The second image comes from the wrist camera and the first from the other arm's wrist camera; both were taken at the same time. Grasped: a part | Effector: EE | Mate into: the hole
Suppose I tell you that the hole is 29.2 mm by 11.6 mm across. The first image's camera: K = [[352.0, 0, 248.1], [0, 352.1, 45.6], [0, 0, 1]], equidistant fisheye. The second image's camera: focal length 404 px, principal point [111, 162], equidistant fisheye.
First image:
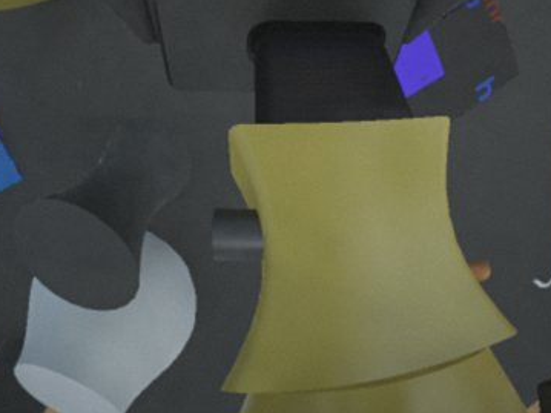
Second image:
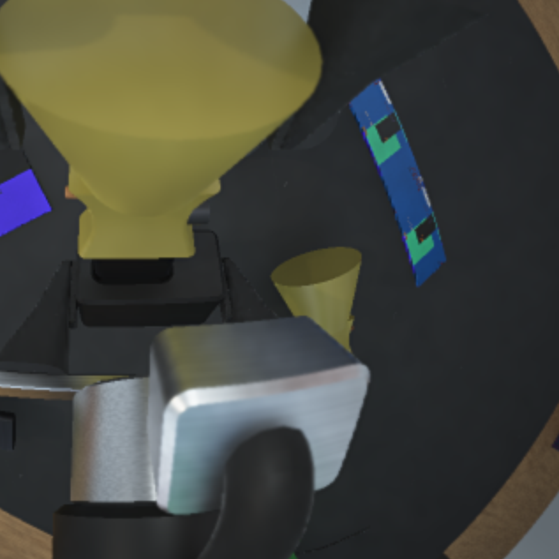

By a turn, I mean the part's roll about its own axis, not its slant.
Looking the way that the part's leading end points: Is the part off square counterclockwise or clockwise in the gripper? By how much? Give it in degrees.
0°
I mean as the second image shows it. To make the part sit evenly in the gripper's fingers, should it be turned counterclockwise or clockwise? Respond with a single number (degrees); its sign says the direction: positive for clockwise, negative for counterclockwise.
0
